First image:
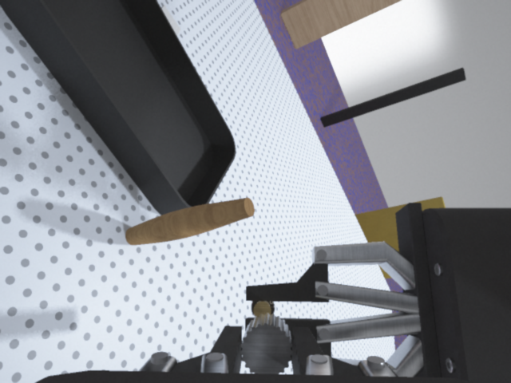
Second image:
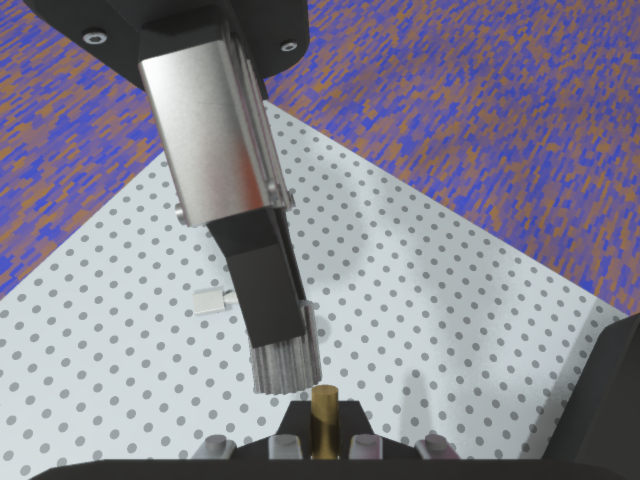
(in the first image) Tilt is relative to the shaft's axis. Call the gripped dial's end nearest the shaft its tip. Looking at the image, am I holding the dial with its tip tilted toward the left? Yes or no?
No
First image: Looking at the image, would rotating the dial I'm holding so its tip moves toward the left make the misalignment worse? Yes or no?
No
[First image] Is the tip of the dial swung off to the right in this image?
Yes.
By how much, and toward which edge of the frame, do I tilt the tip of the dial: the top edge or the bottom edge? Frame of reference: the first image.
7° toward the bottom edge
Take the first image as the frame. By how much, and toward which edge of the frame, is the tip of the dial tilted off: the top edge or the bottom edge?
7° toward the top edge
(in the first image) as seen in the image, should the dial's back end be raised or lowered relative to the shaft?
it should be raised.
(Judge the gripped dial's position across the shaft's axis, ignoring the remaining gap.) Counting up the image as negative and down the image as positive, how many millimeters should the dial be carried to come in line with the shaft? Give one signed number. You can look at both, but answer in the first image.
-9.7 mm
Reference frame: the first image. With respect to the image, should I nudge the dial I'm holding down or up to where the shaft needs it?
up
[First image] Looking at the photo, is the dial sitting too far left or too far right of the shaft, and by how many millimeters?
Too far right, 2.3 mm
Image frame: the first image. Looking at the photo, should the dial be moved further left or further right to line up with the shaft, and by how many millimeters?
Further left, 2.3 mm
